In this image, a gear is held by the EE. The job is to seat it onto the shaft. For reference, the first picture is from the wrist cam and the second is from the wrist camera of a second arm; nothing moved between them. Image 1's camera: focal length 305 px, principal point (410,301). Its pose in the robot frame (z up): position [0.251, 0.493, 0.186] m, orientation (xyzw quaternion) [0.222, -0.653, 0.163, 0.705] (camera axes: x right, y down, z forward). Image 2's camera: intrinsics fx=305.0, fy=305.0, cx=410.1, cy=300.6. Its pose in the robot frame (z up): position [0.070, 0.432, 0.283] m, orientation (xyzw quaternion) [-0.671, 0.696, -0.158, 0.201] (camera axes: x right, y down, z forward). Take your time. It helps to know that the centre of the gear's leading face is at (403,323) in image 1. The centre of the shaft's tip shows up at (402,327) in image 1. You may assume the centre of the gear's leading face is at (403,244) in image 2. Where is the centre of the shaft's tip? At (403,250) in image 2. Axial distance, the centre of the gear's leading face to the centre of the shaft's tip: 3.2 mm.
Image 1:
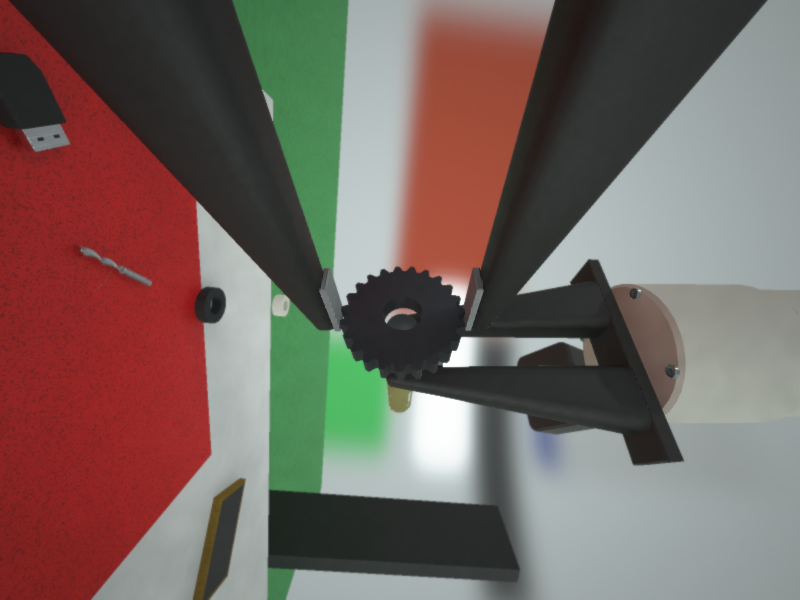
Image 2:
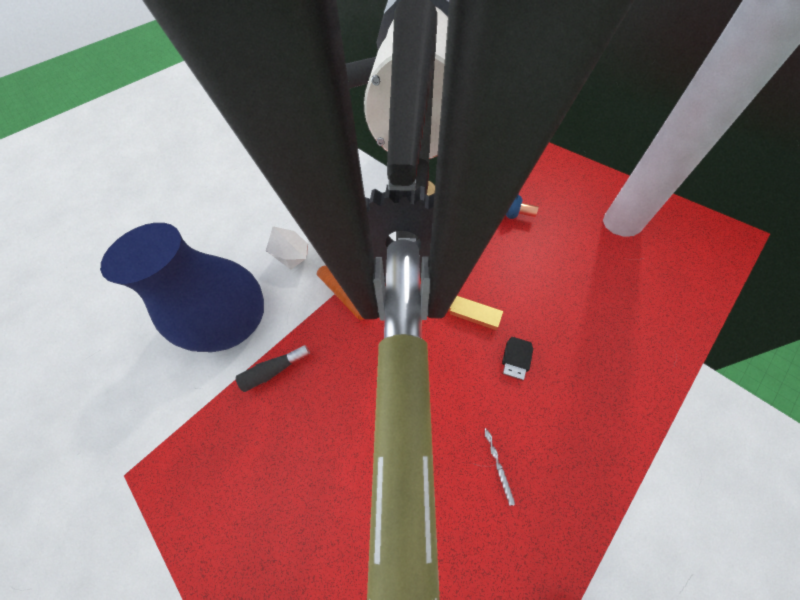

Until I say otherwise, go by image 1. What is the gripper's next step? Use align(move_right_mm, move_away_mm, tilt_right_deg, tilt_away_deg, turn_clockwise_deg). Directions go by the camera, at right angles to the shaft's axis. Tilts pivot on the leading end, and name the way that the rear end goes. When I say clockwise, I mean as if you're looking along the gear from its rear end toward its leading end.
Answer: align(-0.3, -0.1, 2, -4, 0)
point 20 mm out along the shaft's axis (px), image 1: (403,300)
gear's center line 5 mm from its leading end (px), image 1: (402,316)
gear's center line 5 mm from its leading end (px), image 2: (404,235)
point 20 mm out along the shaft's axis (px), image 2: (403,215)
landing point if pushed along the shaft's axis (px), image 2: (403,250)
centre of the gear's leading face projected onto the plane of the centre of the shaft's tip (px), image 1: (403,327)
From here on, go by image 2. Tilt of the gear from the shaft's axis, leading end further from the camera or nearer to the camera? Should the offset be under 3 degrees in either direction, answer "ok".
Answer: ok
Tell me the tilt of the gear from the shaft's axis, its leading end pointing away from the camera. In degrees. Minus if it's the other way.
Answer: -2
